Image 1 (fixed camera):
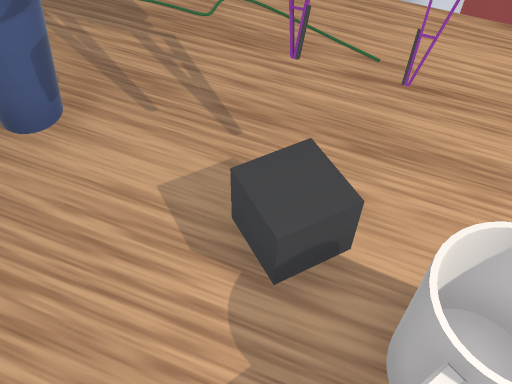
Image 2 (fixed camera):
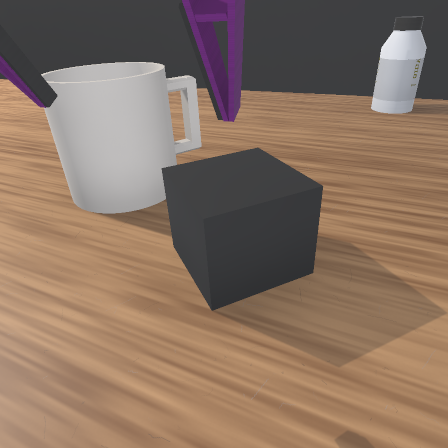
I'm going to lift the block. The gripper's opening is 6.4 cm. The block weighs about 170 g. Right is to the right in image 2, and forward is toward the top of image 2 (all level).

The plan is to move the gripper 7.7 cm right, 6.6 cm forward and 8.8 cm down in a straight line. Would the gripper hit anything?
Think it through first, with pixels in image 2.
Path of the gripper's tip: (128, 106) to (307, 223)
Height above the table: 10.0 cm to 1.1 cm
After 7.0 cm, a finger hits the block at (182, 180).
Answer: Yes.
